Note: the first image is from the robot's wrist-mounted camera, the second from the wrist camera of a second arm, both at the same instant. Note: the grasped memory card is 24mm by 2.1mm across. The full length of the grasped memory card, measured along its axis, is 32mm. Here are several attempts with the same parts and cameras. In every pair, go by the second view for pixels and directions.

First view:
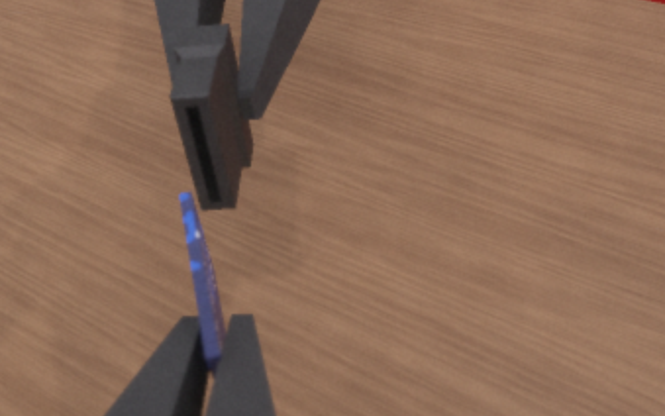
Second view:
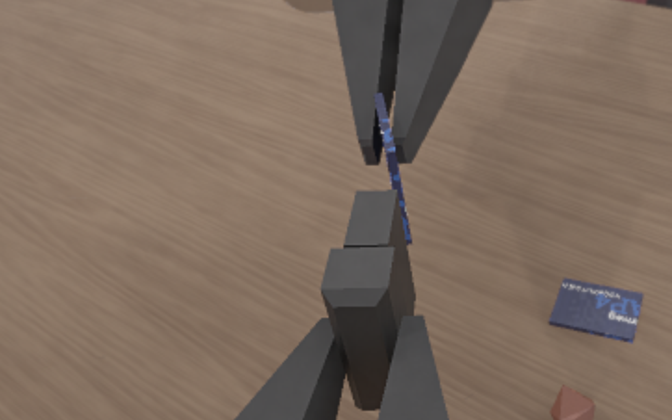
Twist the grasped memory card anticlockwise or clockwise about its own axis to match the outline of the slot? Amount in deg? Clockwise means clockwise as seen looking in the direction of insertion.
anticlockwise, 1.6 degrees
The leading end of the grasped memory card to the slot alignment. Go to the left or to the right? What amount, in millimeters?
left, 0.8 mm
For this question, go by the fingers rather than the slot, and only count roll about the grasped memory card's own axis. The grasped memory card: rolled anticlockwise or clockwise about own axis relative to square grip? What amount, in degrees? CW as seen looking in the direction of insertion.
clockwise, 1.4 degrees
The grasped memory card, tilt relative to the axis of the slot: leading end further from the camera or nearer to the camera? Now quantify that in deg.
nearer, 14.1 degrees
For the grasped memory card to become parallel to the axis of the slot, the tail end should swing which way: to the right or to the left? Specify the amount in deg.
right, 10.8 degrees
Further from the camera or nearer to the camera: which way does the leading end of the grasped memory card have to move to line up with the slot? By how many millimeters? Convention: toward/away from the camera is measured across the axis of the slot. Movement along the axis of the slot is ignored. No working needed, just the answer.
nearer, 4.1 mm
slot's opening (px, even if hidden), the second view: (388, 245)
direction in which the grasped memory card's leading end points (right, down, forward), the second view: [0.22, 0.43, -0.88]

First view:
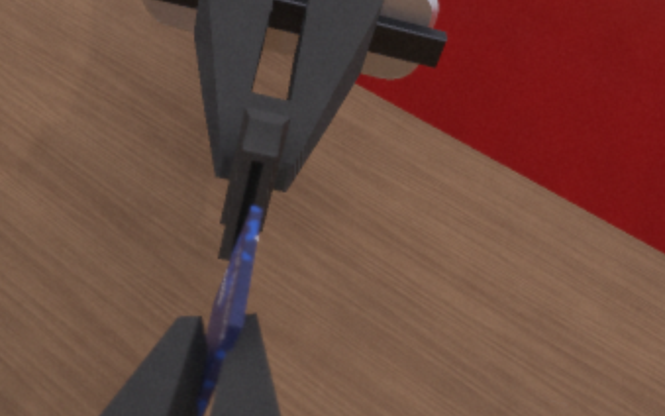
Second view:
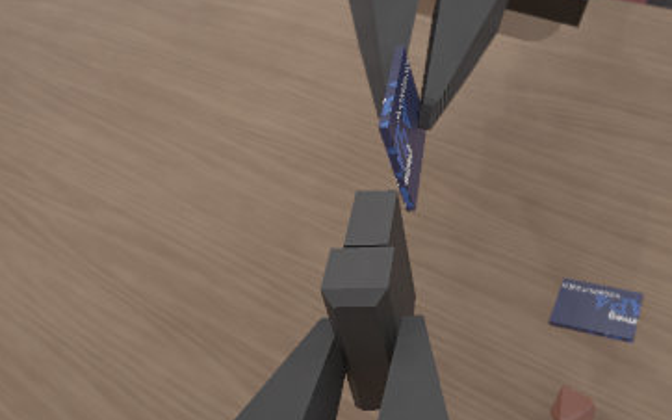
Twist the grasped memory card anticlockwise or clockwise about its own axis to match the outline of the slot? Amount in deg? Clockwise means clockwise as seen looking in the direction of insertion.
anticlockwise, 7.0 degrees
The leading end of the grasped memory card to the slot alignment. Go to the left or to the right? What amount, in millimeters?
right, 0.6 mm
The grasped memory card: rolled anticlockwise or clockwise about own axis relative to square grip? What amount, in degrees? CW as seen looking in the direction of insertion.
clockwise, 25.0 degrees
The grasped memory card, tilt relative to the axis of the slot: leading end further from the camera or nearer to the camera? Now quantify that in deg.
0.0 degrees
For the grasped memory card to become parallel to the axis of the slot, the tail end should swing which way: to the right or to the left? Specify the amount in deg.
0.0 degrees
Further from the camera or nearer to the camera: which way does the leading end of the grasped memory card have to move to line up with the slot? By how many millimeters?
further, 2.0 mm
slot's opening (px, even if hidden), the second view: (388, 245)
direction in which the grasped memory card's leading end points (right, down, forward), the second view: [-0.01, 0.62, -0.79]
